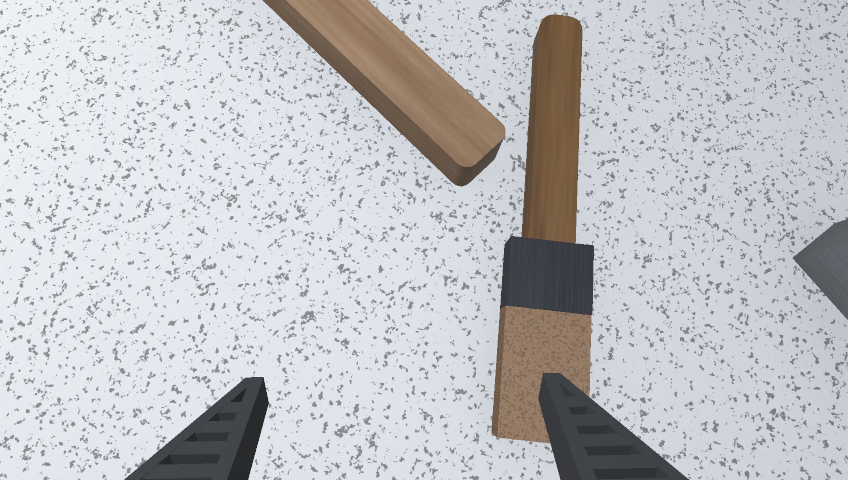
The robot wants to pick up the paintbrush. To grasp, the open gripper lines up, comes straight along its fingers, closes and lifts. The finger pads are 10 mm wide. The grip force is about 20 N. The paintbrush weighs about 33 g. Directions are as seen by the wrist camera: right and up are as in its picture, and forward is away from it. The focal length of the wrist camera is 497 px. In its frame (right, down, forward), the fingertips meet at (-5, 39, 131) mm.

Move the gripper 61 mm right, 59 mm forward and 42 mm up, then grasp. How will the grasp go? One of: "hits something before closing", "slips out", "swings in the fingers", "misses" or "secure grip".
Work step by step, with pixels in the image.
Open fingertips: (476, 232) and (662, 231)
Their height above the table: 10 mm
Way in: clear.
The fingers overlap it by 8 mm from their tips.
Width at the pads: 31 mm
Once gripped, the pads press on it head-on.
Weight: about 33 g
Center of mass: (548, 234)
The pads can hold that.
Answer: secure grip

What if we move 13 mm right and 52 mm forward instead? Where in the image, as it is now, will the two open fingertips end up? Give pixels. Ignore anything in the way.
(345, 347) and (541, 345)

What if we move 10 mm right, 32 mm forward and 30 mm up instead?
(327, 268) and (547, 266)
